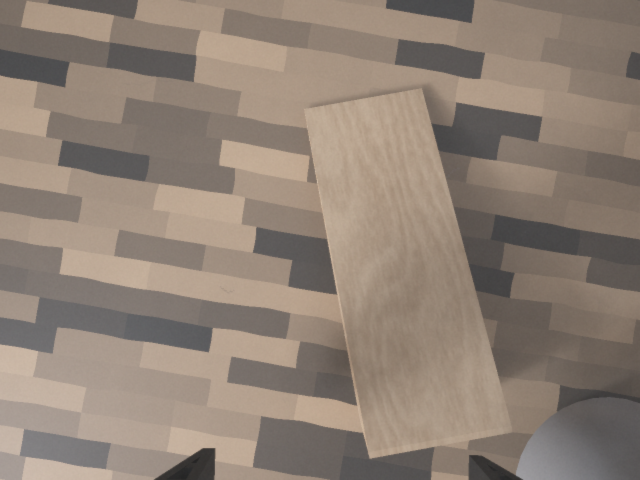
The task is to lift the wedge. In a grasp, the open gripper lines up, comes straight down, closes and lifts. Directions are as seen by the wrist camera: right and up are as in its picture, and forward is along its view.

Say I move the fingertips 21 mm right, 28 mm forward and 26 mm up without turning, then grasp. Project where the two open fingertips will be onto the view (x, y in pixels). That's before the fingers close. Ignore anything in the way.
(290, 363) and (505, 369)

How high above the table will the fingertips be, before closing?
8 mm

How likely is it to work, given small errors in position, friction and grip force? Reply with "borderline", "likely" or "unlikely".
likely
